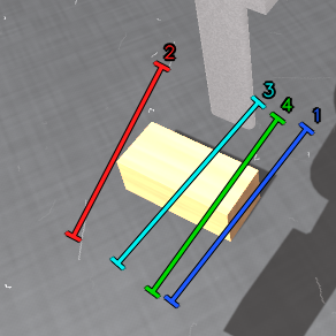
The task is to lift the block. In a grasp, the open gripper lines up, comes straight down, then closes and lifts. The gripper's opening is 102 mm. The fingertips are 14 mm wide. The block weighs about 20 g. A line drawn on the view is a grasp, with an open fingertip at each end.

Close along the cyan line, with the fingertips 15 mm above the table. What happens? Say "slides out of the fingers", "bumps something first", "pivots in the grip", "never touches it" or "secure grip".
secure grip
